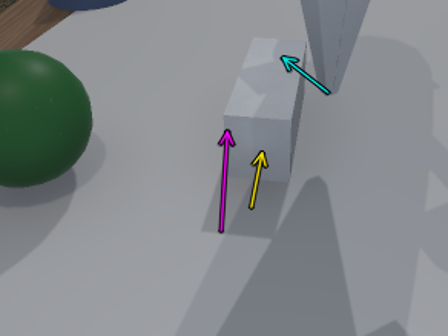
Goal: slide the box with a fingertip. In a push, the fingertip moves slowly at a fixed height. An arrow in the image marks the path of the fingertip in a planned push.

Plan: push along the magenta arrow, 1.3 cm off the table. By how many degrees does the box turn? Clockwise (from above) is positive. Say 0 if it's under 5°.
16
